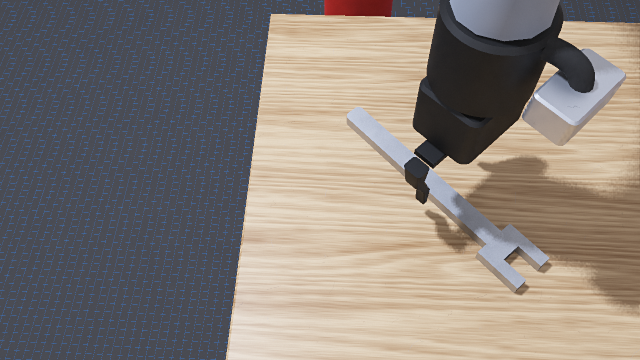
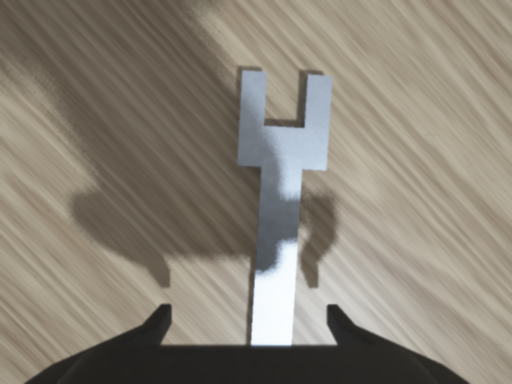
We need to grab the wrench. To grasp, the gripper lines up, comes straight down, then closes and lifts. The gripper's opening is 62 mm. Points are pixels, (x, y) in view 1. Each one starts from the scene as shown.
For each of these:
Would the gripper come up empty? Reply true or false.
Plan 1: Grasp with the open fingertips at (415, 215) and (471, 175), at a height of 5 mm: false
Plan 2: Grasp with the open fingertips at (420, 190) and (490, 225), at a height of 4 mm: true
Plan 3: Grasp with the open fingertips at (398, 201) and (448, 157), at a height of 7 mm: false
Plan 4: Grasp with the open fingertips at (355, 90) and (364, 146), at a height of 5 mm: true
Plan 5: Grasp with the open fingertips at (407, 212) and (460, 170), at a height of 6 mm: false
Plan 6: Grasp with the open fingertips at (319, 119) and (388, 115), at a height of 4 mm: true
